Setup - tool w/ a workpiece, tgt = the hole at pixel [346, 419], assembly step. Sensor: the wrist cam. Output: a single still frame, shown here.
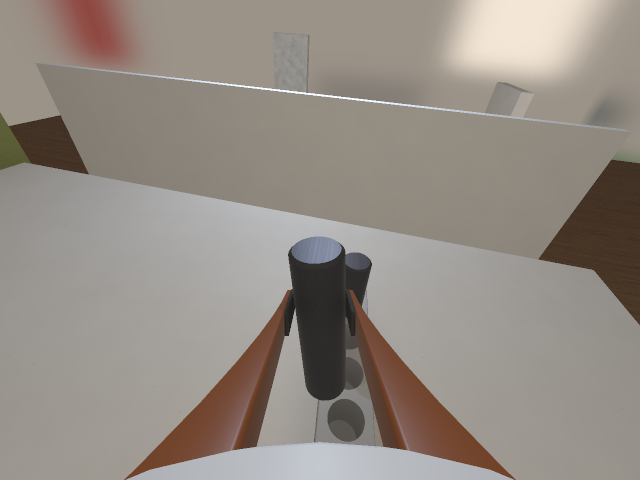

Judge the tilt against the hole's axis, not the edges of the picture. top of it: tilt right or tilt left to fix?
right
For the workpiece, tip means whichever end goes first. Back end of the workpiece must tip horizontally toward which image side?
Right
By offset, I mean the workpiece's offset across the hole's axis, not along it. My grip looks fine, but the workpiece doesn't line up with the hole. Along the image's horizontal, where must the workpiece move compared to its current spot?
To the right of it.
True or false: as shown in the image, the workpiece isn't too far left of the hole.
False
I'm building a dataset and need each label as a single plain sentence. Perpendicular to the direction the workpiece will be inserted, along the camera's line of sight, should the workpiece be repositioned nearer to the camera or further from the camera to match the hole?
It should be repositioned nearer to the camera.
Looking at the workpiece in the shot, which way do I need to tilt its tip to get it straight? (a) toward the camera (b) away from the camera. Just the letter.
b
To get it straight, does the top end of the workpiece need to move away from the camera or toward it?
Toward
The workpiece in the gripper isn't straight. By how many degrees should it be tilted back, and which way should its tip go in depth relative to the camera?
4°, tip away from the camera
